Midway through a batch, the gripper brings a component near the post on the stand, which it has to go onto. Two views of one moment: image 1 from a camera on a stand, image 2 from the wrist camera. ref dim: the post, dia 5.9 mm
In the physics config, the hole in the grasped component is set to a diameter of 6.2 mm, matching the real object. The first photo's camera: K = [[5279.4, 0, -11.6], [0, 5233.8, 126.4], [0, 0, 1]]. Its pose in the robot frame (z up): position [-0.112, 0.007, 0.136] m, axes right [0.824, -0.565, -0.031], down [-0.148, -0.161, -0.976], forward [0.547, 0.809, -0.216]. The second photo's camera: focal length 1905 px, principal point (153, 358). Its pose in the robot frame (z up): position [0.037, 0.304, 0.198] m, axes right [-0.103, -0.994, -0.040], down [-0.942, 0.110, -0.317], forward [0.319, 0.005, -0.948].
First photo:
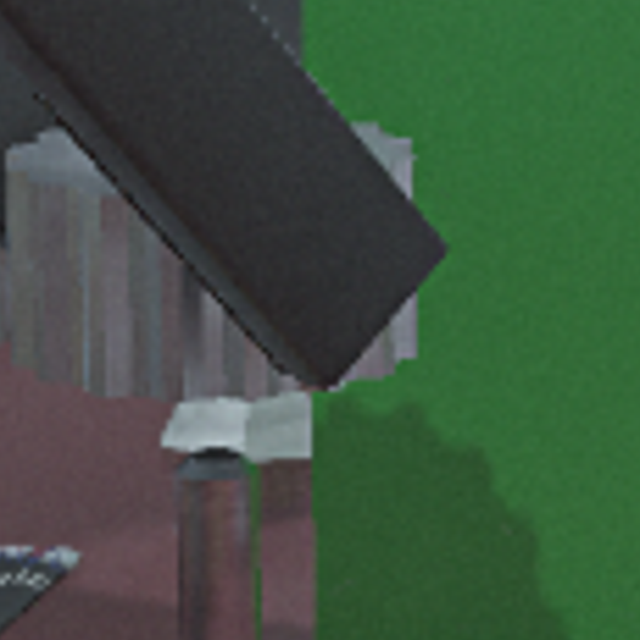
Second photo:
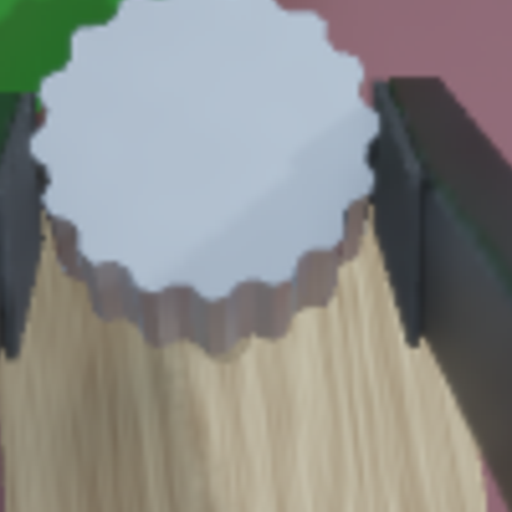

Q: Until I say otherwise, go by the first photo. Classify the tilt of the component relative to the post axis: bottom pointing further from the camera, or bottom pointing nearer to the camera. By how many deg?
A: 0.0 degrees
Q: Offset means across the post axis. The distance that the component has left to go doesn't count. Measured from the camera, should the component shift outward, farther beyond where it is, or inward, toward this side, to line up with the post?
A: Inward
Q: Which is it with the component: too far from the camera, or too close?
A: Too far from the camera, 1.6 mm.
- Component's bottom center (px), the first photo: (213, 348)
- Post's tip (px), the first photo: (216, 454)
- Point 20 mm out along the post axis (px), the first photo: (209, 183)
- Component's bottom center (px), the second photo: (207, 202)
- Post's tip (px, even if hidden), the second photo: (222, 241)
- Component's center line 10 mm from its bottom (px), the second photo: (205, 156)
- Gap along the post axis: 7.4 mm
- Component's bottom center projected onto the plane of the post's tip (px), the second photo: (208, 233)
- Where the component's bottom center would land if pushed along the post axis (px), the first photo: (216, 448)
